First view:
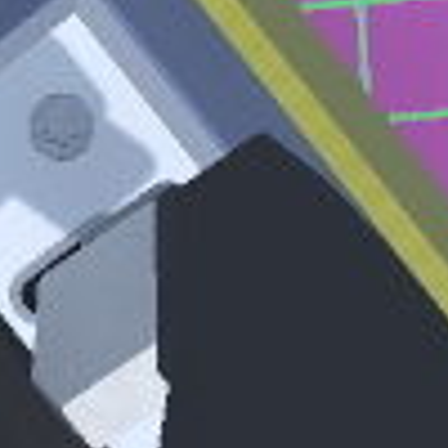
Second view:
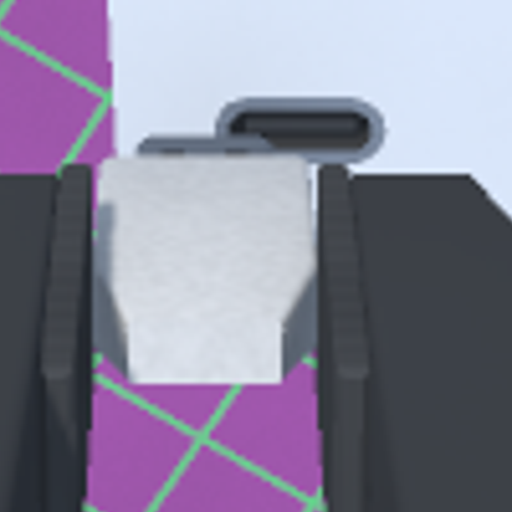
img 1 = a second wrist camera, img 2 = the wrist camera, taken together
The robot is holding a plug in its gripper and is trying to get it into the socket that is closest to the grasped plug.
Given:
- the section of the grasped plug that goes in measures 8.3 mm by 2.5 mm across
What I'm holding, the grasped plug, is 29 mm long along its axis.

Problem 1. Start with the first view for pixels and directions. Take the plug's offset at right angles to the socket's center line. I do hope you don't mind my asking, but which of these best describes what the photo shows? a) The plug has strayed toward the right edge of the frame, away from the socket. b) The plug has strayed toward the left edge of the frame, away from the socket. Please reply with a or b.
a
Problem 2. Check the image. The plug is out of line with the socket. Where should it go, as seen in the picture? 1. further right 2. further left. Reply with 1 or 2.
2
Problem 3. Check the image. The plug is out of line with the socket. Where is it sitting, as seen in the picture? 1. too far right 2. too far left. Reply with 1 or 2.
1
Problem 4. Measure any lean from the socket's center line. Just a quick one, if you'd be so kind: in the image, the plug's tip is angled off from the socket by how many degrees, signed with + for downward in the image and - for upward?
-8°
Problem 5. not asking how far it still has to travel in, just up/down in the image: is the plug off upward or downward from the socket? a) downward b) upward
b
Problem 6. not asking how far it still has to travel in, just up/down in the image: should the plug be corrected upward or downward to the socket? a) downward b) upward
a
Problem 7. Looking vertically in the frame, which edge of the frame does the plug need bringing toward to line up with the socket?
The bottom edge
